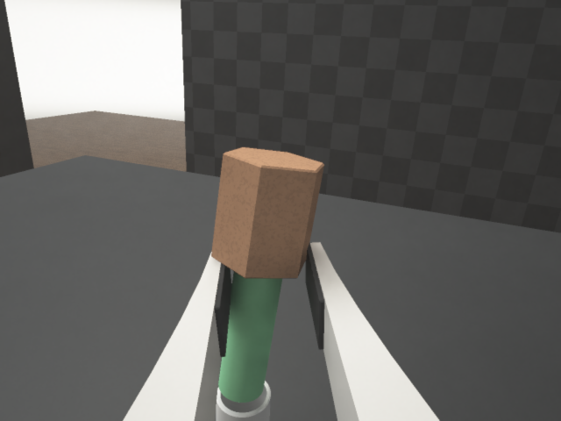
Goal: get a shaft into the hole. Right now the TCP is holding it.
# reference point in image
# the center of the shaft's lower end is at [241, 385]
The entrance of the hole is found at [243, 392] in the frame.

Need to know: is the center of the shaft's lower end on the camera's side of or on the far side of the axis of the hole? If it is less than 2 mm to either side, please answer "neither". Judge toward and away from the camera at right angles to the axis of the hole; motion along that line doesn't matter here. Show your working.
Tip at [241, 385], hole at [243, 392]
Gap along the axis ≈ 4.0 mm
Pushed straight in, it lands at [241, 394]
Its miss has a component of 1.5 px towards the camera
Scale that way ≈ 2.47 px/mm
Offset = 1.5 / 2.47 = 0.6 mm
Final answer: neither
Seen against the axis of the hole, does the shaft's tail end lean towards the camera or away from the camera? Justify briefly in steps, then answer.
If it were straight, the shaft would be seen about 44° from end-on
It's seen about 49° from end-on
Its tail end leans 49 - 44 = 5° away from the camera, so its tip points towards the camera
Final answer: Away
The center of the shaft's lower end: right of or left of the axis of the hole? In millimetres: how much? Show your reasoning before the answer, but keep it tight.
Tip at [241, 385], hole at [243, 392]
Gap along the axis ≈ 4.0 mm
Pushed straight in, it lands at [241, 394]
Its miss has a component of 2.7 px left
Scale that way ≈ 3.05 px/mm
Offset = 2.7 / 3.05 = 0.9 mm
Final answer: Left, 0.9 mm
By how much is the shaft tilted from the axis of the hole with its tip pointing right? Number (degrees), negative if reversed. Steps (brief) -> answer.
Tip at [241, 385]
50 mm back along its center line: [263, 243]
If it were straight, that would be at [243, 247]
The difference has a component of 19.3 px right
At about 3.51 px/mm, that's 19.3 / 3.51 = 5.5 mm
Its tail end leans asin(5.5 / 50) = 6° that way, so its tip points left
Final answer: -6
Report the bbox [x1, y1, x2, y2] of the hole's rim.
[220, 375, 266, 412]
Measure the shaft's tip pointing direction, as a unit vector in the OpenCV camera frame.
[-0.16, 0.95, 0.26]
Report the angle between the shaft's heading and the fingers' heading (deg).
97°
